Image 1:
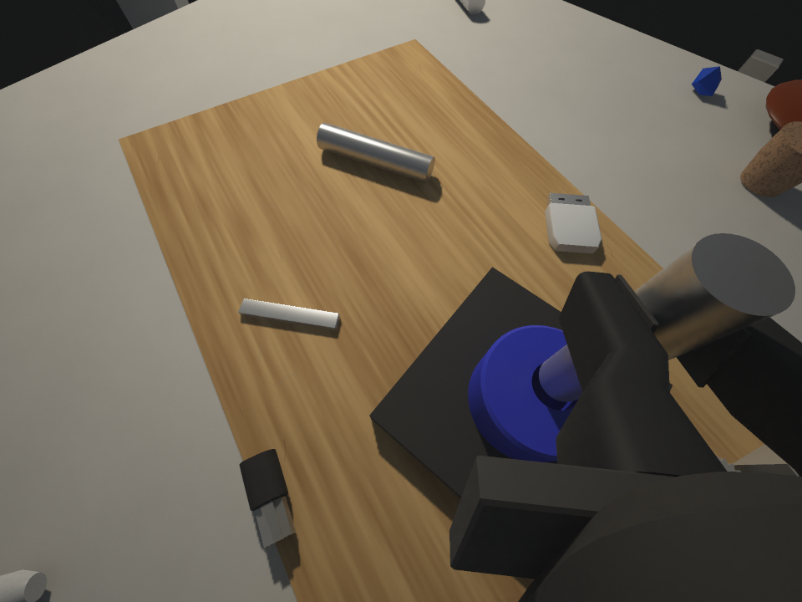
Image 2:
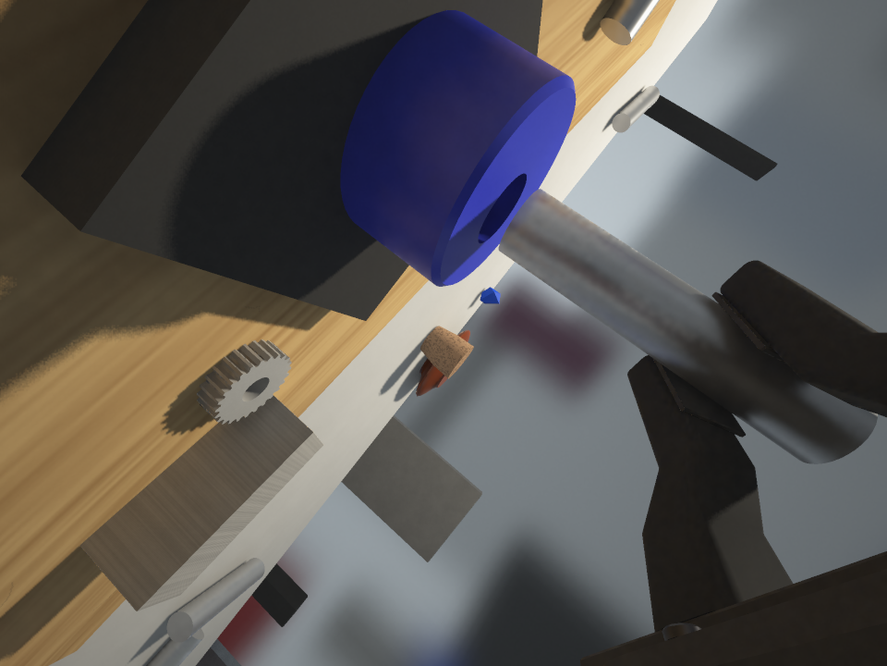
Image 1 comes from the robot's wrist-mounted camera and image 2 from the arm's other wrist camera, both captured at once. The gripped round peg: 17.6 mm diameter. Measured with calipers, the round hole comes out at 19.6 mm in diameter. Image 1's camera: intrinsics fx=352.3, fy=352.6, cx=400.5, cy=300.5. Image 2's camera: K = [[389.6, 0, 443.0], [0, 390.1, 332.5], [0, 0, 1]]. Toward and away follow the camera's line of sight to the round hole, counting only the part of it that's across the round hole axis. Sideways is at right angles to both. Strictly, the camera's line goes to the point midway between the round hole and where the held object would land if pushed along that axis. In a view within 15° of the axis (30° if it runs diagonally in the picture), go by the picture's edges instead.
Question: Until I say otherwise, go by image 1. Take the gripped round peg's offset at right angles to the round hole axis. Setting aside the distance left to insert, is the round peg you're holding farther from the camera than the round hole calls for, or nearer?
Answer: Farther

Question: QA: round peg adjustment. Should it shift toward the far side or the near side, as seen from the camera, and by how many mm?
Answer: Near side, 0.9 mm

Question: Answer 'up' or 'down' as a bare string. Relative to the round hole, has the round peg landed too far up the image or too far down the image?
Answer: up

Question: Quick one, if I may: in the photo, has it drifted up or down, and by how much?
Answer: Up, 1.1 mm
